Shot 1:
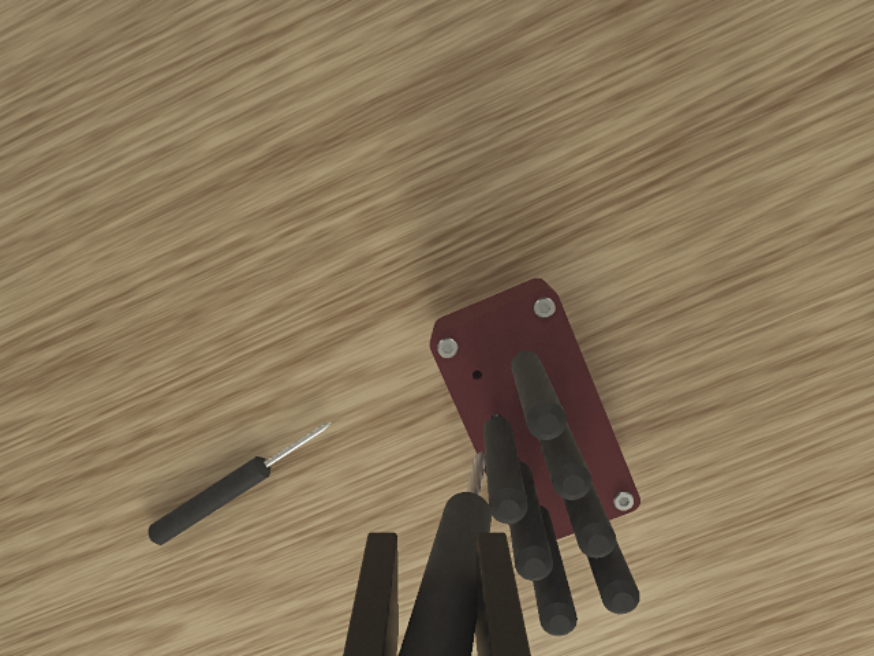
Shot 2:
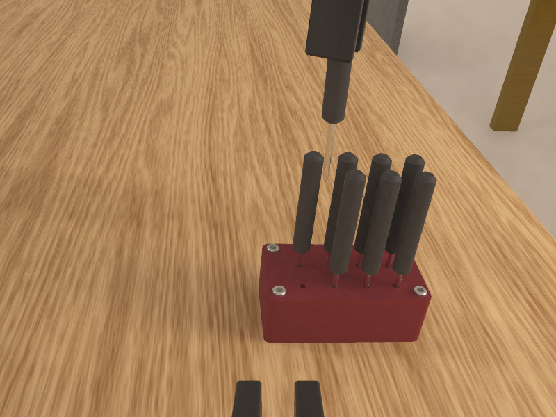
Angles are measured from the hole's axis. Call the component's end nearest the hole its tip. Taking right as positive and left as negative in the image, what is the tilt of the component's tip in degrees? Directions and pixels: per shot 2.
2°
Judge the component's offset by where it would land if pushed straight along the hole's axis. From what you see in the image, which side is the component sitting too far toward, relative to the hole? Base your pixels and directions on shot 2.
The right
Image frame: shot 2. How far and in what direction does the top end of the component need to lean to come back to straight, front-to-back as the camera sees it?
6° away from the camera
